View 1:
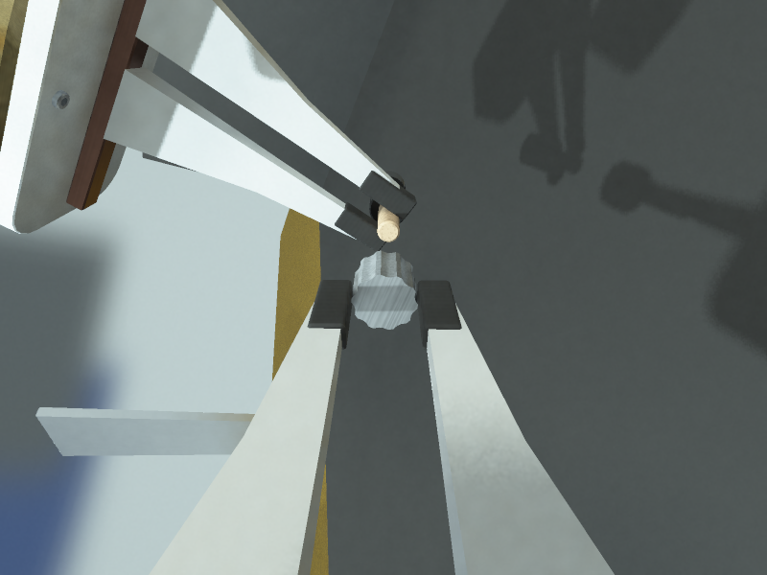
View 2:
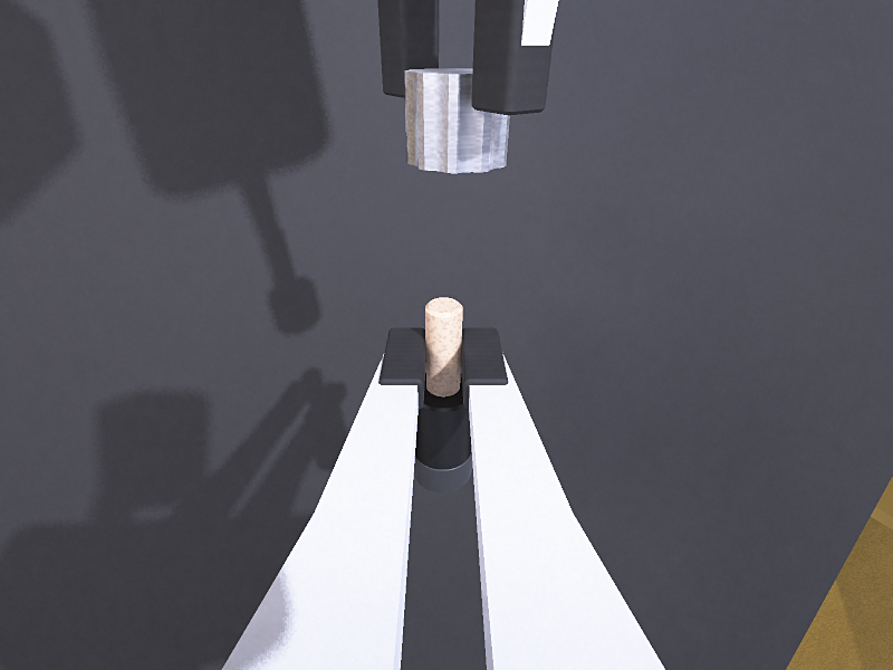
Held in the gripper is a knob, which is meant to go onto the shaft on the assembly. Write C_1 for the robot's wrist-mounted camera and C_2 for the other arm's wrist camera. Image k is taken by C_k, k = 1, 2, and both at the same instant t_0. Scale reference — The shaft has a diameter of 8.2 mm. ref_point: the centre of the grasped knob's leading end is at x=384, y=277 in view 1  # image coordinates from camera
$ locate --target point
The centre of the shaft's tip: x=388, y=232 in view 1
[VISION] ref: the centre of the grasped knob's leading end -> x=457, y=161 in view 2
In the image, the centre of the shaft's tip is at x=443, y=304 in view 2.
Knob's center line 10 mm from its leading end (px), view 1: x=384, y=295
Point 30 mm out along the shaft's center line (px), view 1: x=389, y=273
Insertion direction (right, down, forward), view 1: [0.01, -0.53, 0.85]
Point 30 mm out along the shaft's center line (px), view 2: x=445, y=157
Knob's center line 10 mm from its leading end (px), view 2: x=458, y=98
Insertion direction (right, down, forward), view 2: [-0.01, 0.83, 0.55]
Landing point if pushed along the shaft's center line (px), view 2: x=453, y=304
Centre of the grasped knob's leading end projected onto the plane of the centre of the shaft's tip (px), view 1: x=385, y=236
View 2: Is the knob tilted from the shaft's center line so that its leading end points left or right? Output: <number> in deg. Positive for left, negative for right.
0
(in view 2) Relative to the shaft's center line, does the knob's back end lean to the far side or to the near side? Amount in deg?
0 degrees
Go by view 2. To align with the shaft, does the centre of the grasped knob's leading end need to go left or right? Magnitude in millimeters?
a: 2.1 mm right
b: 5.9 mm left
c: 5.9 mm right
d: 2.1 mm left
d
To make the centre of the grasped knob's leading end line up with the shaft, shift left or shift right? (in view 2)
Left
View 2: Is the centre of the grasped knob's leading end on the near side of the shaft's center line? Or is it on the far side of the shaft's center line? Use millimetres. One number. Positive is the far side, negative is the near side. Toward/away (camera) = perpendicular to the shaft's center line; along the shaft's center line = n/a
0.0
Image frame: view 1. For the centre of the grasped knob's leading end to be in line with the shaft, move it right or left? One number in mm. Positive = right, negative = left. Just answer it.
1.2
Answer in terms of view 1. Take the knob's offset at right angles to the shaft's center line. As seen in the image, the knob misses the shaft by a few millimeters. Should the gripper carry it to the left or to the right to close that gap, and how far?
To the right, 1.2 mm
